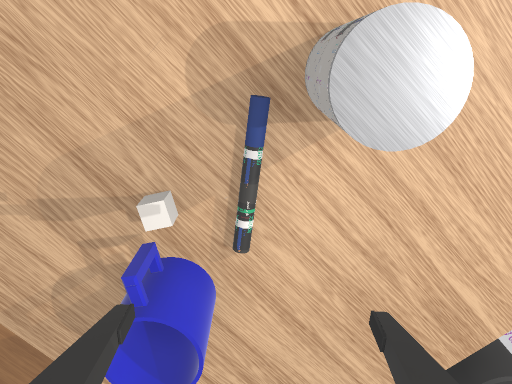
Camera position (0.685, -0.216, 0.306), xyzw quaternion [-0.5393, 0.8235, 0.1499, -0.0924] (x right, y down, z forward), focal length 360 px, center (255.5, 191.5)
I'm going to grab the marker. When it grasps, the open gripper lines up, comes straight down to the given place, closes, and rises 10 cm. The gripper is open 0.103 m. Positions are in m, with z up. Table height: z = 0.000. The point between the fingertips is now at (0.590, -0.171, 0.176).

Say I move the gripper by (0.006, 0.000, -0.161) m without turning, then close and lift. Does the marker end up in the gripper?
No.
